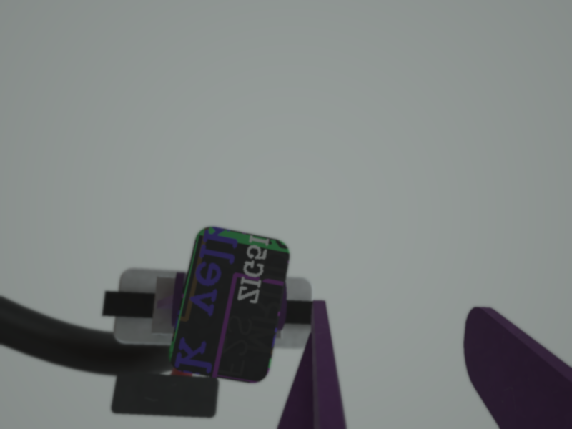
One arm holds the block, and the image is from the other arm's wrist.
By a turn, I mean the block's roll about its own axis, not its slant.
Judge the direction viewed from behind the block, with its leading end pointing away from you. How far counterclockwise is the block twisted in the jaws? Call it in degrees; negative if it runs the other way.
8
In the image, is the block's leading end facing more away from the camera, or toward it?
Toward
